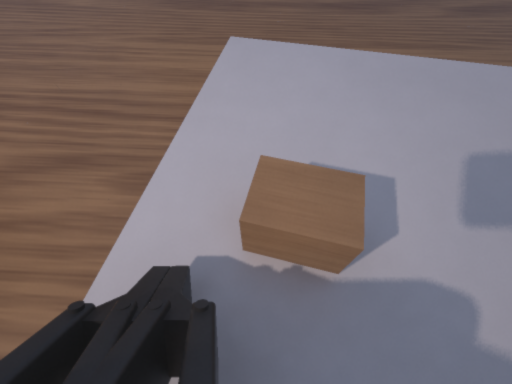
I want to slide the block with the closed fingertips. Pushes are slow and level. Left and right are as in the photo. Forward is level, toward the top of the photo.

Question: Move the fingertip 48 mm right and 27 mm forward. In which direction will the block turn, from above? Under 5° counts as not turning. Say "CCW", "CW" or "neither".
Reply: CW

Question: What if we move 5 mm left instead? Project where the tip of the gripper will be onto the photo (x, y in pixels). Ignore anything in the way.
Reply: [162, 288]
